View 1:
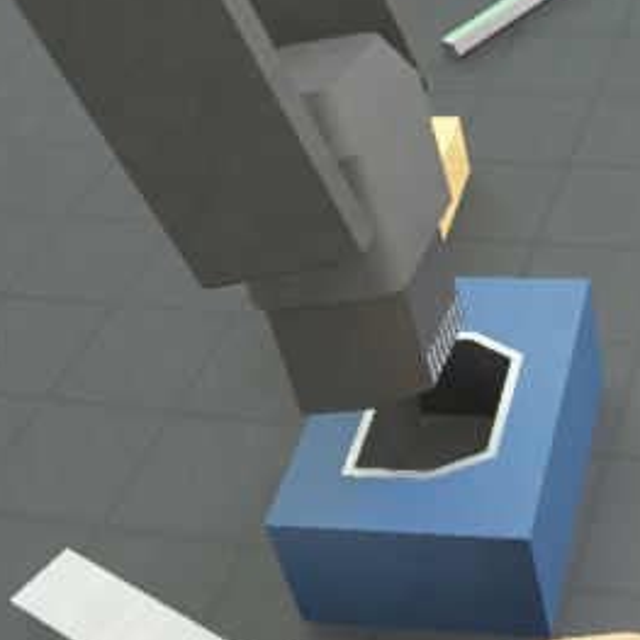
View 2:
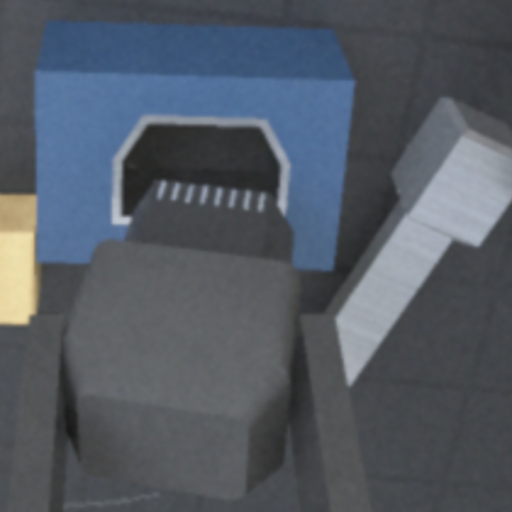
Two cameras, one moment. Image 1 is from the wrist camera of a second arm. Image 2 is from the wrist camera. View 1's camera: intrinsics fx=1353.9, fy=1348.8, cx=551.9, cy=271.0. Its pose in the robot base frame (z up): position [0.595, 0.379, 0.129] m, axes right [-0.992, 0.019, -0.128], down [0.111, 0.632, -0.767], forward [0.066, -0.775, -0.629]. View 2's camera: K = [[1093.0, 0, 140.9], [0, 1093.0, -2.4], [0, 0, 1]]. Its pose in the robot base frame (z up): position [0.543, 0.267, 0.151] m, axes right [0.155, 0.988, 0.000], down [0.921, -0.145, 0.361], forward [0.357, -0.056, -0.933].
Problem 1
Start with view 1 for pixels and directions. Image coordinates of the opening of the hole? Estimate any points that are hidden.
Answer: (439, 401)
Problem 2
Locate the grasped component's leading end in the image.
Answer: (390, 359)
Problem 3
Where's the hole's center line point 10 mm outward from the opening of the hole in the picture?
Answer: (423, 340)
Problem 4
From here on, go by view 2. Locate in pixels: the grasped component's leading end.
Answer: (212, 229)
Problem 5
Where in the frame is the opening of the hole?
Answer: (201, 172)
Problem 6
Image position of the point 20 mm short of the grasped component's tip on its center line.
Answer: (187, 338)
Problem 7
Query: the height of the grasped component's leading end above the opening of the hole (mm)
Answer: 8 mm
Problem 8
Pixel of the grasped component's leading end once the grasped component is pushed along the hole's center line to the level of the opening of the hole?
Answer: (209, 197)
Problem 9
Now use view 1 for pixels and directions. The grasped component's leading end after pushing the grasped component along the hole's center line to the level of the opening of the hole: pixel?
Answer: (404, 408)
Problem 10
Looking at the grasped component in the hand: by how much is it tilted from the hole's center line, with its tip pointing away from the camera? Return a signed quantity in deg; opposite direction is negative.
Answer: -13
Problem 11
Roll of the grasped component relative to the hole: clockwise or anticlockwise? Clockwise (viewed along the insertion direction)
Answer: Anticlockwise
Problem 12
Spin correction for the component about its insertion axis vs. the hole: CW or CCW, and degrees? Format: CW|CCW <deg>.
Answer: CW 2
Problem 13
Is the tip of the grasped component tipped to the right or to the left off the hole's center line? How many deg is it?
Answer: Right, 1°
